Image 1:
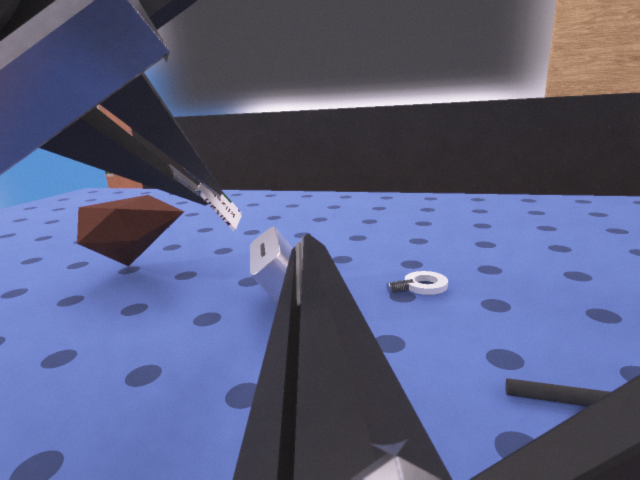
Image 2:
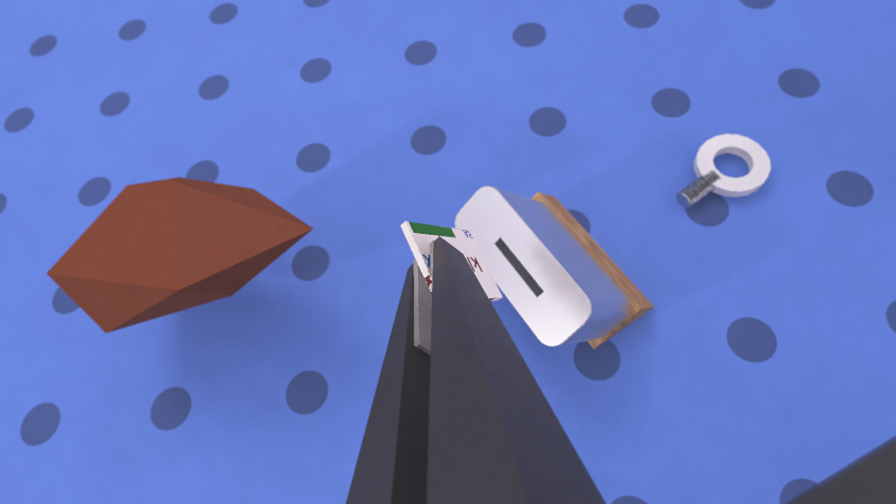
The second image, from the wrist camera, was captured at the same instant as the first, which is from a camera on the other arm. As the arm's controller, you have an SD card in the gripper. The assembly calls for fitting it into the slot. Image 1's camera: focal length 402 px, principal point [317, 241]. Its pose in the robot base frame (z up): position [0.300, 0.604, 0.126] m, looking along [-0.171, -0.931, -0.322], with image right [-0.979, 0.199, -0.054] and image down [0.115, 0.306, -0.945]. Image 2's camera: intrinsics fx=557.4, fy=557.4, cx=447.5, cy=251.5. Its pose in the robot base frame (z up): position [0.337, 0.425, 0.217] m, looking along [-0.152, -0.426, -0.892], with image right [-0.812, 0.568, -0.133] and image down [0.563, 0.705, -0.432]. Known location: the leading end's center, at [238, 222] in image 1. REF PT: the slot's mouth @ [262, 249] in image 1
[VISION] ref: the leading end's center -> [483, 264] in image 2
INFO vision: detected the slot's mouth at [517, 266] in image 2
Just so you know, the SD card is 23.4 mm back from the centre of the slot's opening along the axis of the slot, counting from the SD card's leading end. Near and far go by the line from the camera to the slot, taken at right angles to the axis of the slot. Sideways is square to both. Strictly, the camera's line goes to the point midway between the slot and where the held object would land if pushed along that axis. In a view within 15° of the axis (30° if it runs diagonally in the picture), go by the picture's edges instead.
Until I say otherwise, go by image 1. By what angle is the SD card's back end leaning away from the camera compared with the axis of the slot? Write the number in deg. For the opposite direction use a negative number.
-1
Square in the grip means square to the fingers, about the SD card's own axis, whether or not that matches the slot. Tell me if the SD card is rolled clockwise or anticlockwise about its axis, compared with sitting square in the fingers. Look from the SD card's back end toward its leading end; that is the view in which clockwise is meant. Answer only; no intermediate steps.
Clockwise
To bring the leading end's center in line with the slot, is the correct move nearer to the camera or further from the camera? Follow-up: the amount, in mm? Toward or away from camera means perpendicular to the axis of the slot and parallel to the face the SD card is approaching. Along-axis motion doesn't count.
Further, 0.5 mm
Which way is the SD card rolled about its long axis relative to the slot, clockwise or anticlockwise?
Clockwise
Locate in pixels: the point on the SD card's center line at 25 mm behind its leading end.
[210, 190]
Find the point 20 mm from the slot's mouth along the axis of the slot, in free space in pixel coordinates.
[241, 226]
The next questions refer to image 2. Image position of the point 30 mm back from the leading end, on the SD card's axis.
[424, 261]
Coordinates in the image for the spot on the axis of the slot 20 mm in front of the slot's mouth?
[488, 264]
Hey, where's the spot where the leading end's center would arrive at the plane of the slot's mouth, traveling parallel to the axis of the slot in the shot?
[518, 267]
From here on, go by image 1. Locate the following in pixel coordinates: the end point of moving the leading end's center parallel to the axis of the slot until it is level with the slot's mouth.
[262, 249]
